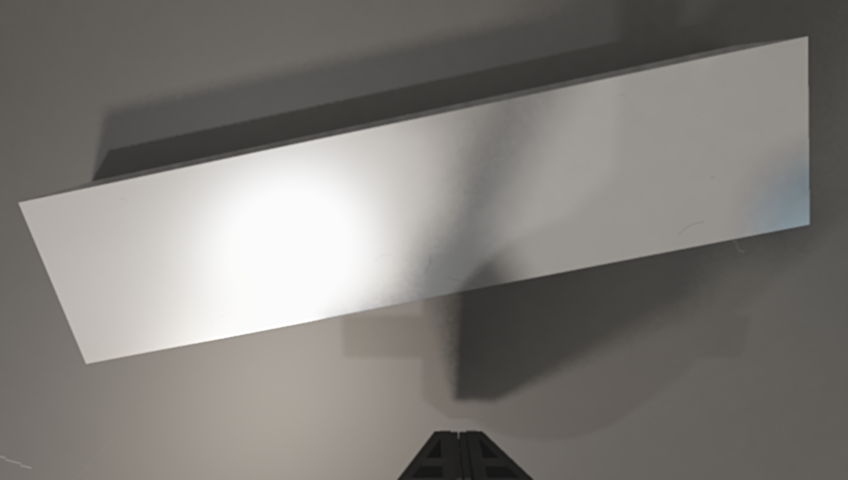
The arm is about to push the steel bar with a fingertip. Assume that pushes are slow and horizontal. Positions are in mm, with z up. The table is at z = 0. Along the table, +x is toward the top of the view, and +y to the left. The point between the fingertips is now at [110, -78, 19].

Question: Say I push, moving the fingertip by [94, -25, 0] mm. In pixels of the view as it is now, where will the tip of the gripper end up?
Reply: [572, 102]

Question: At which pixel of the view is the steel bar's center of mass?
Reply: [417, 201]

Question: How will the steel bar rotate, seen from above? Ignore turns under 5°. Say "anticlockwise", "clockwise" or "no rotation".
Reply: anticlockwise
